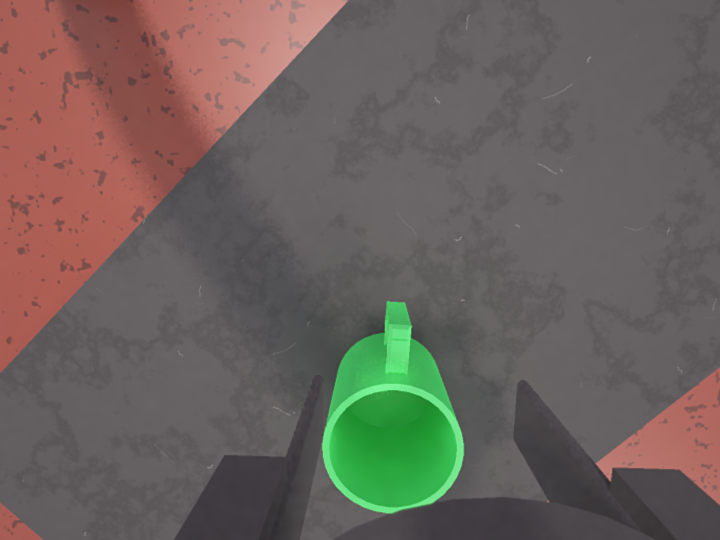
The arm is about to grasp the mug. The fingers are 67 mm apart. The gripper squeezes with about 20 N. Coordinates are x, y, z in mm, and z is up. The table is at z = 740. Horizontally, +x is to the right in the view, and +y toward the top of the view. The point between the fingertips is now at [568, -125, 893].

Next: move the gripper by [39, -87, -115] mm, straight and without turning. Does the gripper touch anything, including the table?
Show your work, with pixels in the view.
Path of the gripper's tip: [418, 408] to [457, 450]
Height above the table: 153 mm to 39 mm
After 137 mm, a finger hits the mug at [399, 474].
Answer: Yes.

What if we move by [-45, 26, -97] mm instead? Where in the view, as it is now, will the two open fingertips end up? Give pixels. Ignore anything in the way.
[265, 281] and [382, 283]

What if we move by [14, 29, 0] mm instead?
[362, 328] and [561, 333]

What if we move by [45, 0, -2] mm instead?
[449, 404] and [642, 409]

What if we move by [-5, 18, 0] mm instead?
[310, 357] and [504, 362]
